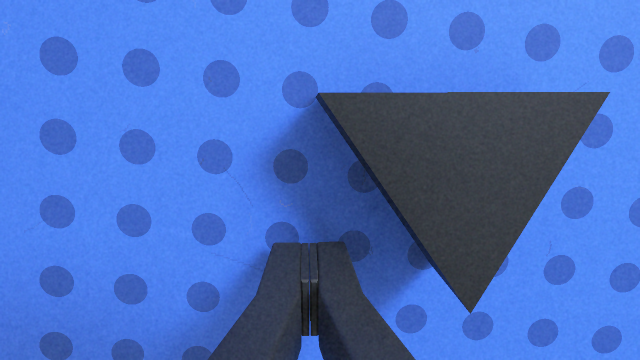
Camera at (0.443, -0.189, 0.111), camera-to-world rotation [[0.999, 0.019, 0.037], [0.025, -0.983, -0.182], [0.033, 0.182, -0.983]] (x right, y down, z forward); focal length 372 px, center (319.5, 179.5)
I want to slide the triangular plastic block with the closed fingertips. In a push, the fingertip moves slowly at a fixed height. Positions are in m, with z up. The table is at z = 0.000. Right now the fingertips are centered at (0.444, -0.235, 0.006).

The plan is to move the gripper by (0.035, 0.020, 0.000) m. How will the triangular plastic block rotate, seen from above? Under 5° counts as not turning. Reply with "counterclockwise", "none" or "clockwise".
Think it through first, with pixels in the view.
The push goes from (309, 267) to (429, 203).
In the view, it goes mostly right.
The center of mass is at (443, 162). Projected to the push's height, it's at (432, 158).
The push's line passes below the center of mass.
Pushing right, below the center of mass, turns it counterclockwise.
Answer: counterclockwise

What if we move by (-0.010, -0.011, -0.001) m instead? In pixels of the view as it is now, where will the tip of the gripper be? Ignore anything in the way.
(276, 299)

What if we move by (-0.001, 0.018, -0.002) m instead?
(305, 206)

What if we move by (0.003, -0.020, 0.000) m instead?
(316, 326)
